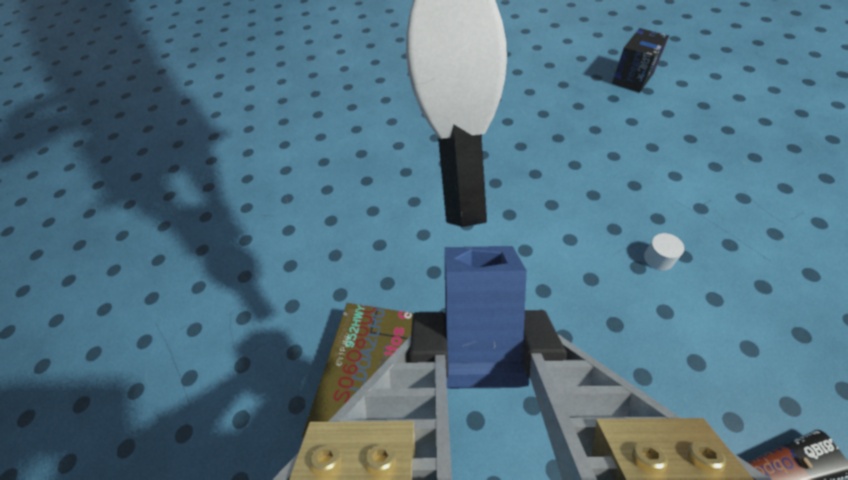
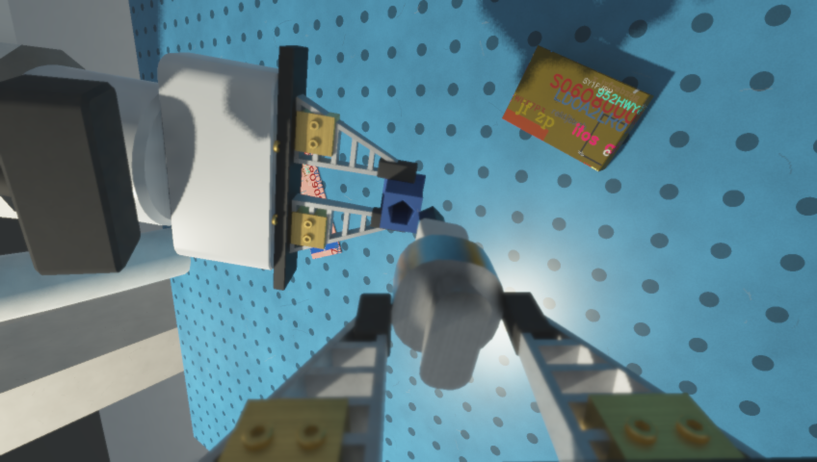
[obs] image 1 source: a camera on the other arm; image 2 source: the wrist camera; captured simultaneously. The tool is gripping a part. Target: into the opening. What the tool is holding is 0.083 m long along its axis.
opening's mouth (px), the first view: [482, 257]
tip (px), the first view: [468, 221]
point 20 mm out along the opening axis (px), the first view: [483, 169]
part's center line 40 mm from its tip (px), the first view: [454, 47]
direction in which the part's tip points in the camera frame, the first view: [0.11, 0.95, 0.29]
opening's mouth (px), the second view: [401, 213]
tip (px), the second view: [430, 217]
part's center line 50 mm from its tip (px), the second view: [440, 273]
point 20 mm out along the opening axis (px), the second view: [399, 233]
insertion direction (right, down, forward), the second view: [0.01, -0.43, 0.90]
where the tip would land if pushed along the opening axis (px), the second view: [429, 212]
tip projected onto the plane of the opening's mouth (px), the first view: [468, 241]
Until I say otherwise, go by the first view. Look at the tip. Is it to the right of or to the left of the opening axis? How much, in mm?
left, 3 mm
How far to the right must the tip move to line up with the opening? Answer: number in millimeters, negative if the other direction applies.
3
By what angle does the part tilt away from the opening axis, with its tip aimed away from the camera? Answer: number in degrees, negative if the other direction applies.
0
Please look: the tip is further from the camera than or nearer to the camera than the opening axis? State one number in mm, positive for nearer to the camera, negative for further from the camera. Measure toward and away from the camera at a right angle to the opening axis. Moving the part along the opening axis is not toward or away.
-12
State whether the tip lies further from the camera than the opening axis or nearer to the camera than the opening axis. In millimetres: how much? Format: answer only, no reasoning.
further, 12 mm
